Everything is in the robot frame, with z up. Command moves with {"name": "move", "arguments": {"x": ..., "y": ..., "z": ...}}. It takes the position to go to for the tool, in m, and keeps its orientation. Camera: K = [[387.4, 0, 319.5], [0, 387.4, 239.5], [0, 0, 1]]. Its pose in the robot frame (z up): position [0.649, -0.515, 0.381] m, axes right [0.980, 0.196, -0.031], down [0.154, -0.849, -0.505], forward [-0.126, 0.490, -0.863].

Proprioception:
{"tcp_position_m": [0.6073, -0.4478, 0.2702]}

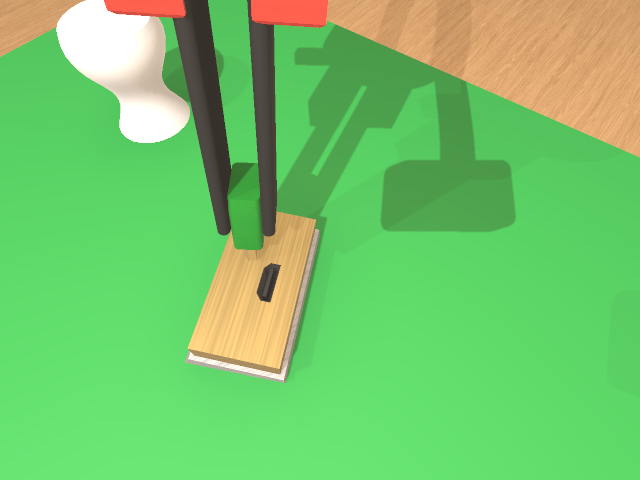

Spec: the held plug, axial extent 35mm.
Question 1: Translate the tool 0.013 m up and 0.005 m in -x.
{"name": "move", "arguments": {"x": 0.6023, "y": -0.4478, "z": 0.2832}}
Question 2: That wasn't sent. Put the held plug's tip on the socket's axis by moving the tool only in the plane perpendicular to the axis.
{"name": "move", "arguments": {"x": 0.6168, "y": -0.4600, "z": 0.2693}}
